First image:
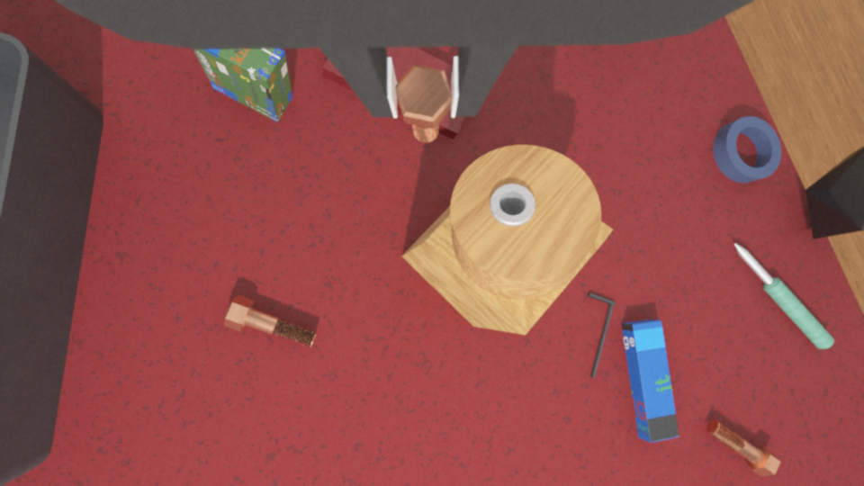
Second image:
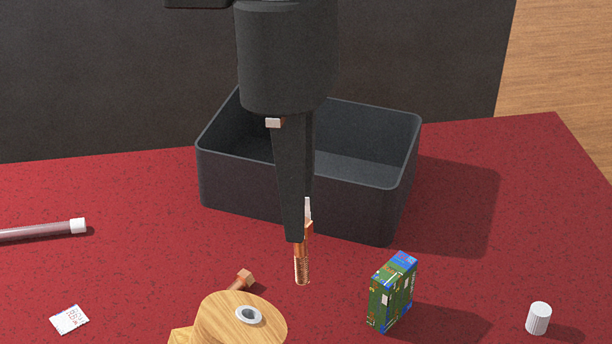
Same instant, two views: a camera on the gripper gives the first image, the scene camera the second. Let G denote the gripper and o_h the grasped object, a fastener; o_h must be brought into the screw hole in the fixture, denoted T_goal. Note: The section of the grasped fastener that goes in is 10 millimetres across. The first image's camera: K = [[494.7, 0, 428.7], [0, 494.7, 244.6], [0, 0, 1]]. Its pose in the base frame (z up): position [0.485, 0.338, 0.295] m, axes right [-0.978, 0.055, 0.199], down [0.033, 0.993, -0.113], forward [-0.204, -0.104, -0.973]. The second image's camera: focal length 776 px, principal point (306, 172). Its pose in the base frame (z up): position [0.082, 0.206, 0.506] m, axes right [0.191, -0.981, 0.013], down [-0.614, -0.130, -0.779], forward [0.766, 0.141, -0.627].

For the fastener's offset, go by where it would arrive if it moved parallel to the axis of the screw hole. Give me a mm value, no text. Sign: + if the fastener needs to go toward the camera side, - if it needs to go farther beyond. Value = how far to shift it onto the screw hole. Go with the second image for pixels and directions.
33
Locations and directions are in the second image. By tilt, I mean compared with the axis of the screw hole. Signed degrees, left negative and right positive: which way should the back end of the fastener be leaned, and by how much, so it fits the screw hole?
+21°
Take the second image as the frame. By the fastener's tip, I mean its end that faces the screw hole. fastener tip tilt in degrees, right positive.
21
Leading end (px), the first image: (425, 130)
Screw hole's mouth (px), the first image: (512, 203)
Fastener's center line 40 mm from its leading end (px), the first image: (424, 100)
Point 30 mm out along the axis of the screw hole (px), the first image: (520, 165)
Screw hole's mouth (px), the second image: (249, 313)
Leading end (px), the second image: (302, 281)
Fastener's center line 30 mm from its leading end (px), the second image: (300, 244)
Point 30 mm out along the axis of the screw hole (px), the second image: (262, 278)
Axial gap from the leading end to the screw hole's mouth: 17 mm
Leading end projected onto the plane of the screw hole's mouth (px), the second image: (295, 300)
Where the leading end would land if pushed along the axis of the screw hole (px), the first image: (428, 153)
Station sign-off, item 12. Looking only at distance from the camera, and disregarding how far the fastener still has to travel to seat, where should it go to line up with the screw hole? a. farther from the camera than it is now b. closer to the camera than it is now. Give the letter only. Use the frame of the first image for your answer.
b
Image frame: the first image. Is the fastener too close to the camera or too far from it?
Too far
